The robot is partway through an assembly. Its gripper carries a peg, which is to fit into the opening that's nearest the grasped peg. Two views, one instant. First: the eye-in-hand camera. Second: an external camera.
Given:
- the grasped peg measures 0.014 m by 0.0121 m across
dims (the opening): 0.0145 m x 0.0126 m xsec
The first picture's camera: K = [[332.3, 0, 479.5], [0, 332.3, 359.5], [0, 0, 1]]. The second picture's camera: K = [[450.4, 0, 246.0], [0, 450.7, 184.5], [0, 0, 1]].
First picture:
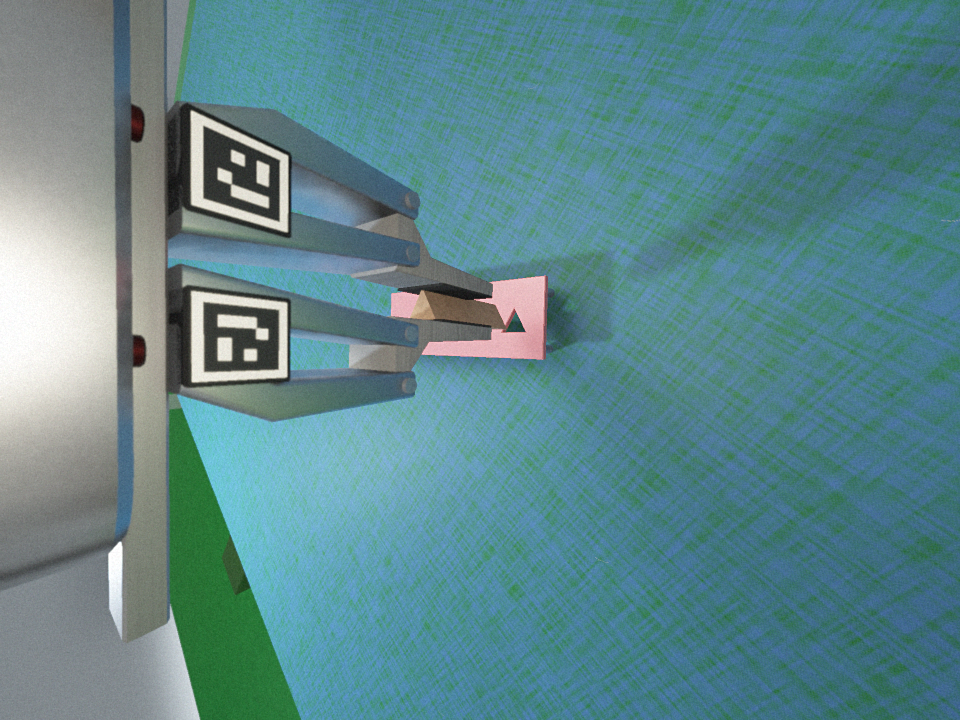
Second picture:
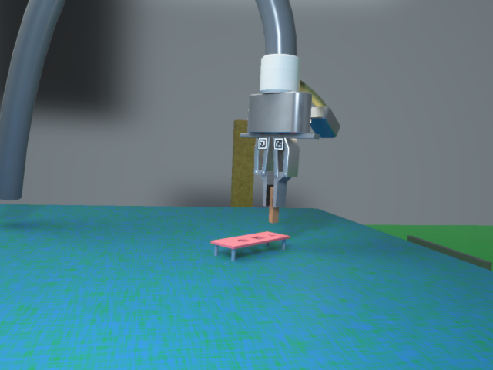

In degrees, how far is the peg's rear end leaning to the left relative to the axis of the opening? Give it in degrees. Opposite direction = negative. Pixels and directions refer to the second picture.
0.0
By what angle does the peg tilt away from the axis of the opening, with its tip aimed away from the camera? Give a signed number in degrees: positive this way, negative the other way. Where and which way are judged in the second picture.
0.0
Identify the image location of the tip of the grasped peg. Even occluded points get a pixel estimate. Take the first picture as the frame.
(494, 321)
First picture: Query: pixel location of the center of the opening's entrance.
(513, 324)
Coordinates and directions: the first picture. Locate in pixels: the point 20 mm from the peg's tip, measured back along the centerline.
(470, 317)
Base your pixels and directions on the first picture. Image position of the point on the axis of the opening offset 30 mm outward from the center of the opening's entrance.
(481, 319)
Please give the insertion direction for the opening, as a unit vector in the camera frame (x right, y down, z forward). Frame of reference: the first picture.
[0.57, -0.01, 0.82]
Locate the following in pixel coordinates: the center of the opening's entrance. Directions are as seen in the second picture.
(272, 235)
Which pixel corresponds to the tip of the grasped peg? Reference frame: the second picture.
(273, 222)
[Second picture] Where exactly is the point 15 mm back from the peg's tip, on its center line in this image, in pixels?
(273, 212)
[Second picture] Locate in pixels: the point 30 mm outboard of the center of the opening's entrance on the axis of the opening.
(273, 214)
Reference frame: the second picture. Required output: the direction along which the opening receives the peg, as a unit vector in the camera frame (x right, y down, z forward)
[-0.04, 1.00, 0.08]
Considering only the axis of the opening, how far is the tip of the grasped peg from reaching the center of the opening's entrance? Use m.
0.0188 m
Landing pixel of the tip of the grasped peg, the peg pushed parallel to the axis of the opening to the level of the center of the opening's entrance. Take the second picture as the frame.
(272, 235)
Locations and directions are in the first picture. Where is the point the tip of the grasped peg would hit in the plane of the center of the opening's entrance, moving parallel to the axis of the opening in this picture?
(513, 324)
